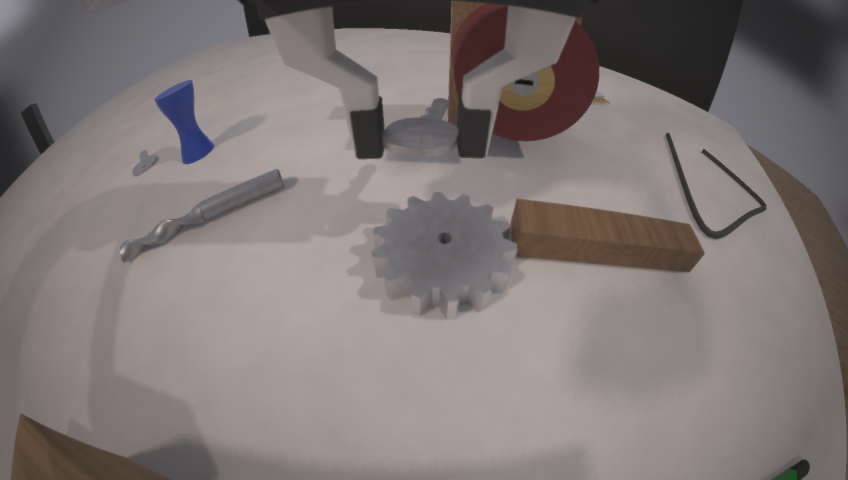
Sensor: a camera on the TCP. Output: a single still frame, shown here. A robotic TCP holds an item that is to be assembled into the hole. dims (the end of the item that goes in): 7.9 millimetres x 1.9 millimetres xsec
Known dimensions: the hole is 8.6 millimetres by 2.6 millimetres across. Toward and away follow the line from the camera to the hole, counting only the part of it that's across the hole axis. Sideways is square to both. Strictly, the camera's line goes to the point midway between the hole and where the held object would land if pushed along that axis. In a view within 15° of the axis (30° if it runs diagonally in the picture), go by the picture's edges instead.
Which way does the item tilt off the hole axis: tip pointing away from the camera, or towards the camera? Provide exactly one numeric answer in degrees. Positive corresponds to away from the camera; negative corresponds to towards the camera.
7
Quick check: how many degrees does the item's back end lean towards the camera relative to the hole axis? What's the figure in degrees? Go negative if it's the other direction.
7
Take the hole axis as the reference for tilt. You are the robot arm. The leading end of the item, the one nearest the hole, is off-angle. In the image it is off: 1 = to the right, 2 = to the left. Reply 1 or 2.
1
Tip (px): (441, 100)
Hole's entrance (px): (524, 82)
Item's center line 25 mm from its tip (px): (430, 119)
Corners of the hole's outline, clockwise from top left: (515, 78), (533, 80), (532, 85), (514, 83)
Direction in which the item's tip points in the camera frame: [0.22, -0.68, 0.70]
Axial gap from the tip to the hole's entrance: 2.1 mm
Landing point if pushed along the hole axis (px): (441, 98)
